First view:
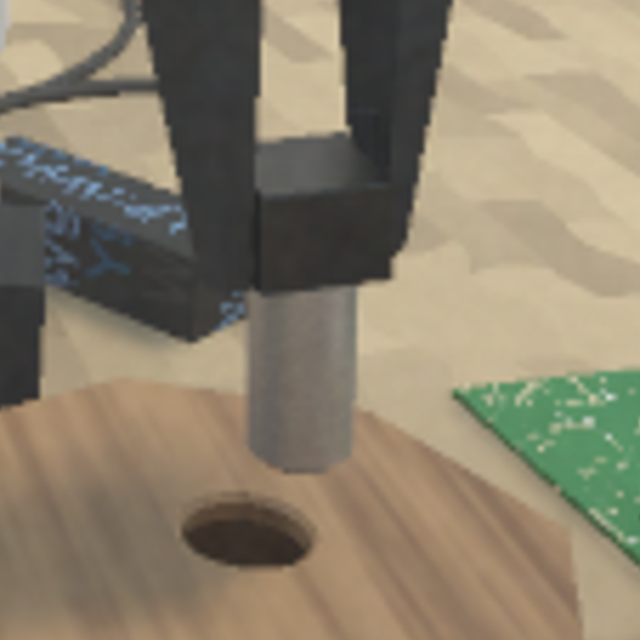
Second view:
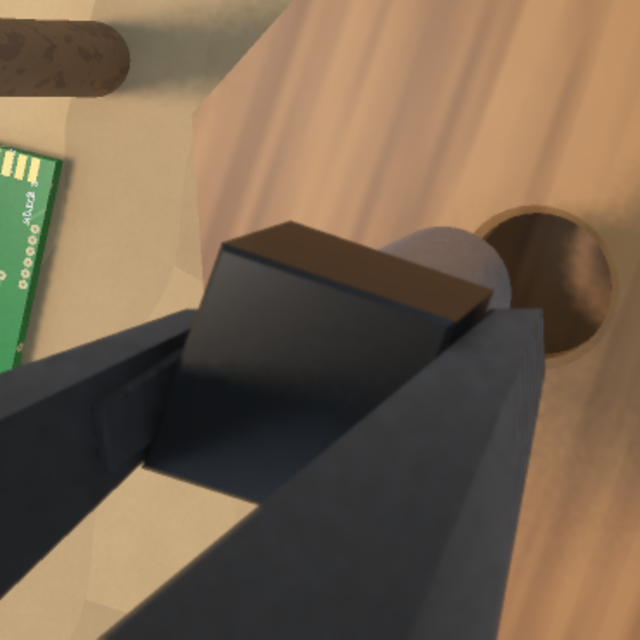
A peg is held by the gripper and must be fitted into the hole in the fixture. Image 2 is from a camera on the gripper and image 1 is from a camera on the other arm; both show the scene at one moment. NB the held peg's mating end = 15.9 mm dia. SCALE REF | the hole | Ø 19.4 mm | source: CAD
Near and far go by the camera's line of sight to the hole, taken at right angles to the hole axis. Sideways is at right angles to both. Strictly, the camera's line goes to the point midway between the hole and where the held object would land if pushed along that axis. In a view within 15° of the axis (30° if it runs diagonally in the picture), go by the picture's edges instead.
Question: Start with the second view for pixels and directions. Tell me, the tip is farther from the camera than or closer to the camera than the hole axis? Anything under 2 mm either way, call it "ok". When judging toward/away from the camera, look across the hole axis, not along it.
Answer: farther
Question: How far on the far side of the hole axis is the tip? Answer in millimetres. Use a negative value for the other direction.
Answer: +5.5
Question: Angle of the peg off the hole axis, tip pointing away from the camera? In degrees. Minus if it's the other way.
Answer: +5
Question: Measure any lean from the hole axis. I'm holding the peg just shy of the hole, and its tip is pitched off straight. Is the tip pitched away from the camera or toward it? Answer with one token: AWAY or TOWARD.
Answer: AWAY
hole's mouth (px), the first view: (246, 529)
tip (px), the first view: (299, 453)
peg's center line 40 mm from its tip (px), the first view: (303, 208)
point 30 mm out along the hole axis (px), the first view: (262, 346)
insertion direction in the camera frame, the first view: [-0.04, 0.96, 0.29]
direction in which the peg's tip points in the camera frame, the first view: [0.04, 0.94, 0.33]
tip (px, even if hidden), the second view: (447, 290)
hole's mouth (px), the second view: (536, 287)
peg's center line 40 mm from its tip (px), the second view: (328, 374)
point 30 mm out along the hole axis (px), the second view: (456, 339)
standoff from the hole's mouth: 11.7 mm
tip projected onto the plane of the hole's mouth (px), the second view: (478, 273)
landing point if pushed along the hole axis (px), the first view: (293, 523)
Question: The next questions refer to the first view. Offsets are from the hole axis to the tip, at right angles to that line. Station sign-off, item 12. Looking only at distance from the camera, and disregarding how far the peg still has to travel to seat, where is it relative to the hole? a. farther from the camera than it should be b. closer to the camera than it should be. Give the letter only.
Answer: a
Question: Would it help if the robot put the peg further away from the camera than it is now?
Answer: No
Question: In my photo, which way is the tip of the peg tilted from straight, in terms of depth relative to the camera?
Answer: Away from the camera
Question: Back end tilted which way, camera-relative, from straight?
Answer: Toward the camera.
